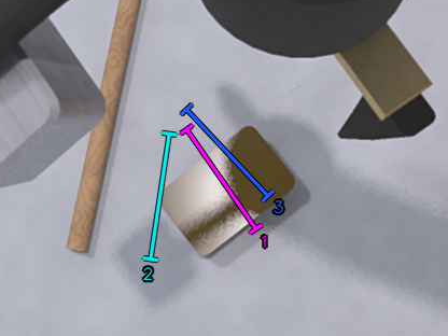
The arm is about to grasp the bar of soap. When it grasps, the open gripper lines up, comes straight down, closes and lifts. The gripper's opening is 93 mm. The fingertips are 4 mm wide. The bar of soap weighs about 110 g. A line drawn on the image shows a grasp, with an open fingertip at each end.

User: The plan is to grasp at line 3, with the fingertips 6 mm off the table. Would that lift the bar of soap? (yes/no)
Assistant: no
